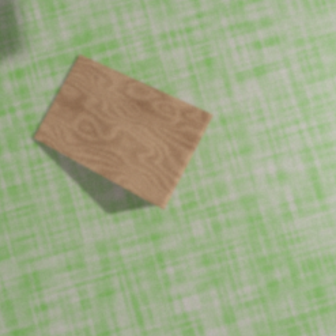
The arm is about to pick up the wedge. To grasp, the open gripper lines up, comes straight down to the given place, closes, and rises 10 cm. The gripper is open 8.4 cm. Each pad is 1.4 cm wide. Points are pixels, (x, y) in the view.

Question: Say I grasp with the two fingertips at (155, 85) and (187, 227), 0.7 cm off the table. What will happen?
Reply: A finger hits the wedge on the way in.
